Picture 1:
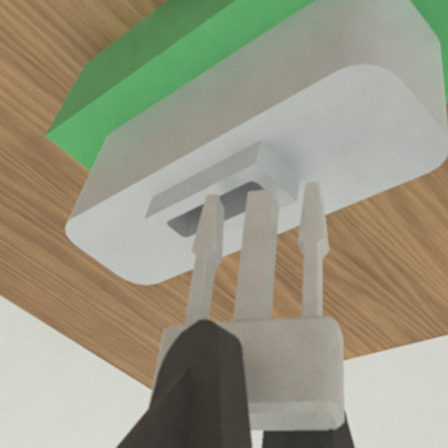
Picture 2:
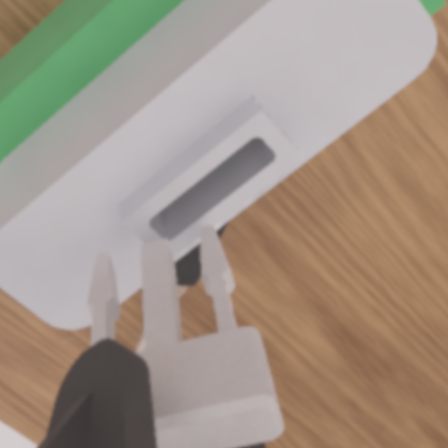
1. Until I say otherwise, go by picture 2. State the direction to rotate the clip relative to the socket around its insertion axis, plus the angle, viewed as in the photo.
counterclockwise, 25°
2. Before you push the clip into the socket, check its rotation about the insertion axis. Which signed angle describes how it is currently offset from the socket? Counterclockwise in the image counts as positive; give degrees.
-25°
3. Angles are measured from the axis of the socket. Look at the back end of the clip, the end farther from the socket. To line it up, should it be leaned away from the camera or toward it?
Away
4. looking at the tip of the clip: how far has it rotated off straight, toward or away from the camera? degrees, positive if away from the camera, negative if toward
+2°
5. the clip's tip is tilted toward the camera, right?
no
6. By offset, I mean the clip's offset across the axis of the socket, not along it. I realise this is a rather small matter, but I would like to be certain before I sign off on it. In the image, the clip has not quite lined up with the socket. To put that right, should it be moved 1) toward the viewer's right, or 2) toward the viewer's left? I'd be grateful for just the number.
1
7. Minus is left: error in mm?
-12 mm
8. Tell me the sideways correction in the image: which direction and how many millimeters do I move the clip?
Right, 12 mm
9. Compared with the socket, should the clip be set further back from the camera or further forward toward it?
Further forward
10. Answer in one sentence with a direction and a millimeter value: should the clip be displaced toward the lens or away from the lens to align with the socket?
It should be displaced 7 mm toward the lens.
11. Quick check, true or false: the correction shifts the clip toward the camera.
True
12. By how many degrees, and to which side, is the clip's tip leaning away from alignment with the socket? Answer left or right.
4 degrees, right
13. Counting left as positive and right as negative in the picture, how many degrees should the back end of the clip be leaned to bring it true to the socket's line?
-4°
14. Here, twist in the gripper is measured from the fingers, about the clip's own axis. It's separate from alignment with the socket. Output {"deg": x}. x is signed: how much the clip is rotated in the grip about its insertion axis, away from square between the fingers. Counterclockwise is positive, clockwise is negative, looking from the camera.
{"deg": -32}
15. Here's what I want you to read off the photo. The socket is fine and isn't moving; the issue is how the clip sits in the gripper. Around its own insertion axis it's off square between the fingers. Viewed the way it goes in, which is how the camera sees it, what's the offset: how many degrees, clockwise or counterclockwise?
32 degrees clockwise
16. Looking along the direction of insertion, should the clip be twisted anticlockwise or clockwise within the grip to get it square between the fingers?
anticlockwise
